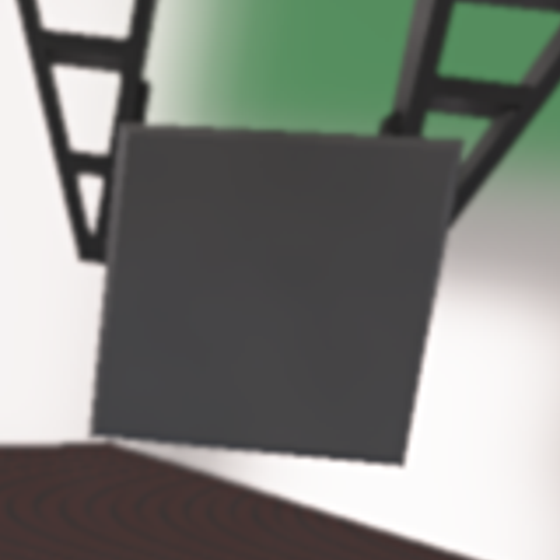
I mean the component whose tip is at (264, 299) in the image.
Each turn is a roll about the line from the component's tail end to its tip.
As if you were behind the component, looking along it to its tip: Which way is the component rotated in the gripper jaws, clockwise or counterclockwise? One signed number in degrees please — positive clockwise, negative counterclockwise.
+4

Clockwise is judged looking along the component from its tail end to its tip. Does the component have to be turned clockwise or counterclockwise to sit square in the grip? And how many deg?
counterclockwise, 4°

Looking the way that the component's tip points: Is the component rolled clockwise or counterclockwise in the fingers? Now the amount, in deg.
clockwise, 4°
